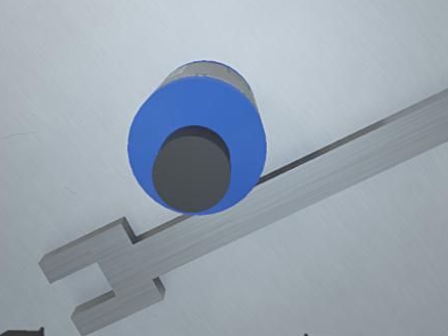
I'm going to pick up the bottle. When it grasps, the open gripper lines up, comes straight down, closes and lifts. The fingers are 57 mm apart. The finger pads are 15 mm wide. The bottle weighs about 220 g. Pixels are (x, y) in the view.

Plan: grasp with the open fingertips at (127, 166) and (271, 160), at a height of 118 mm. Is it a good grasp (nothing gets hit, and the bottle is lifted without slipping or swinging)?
Yes
